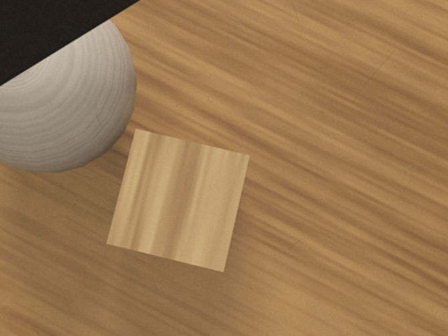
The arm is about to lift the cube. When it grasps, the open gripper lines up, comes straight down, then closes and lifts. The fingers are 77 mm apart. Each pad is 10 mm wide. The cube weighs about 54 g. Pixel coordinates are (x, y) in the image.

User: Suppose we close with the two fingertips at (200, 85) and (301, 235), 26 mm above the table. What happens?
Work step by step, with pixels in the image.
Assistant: Way in: clear.
The fingers overlap it by 19 mm from their tips.
They meet a corner or a slope.
That's too steep for friction to hold.
Answer: It slips out as the fingers close.
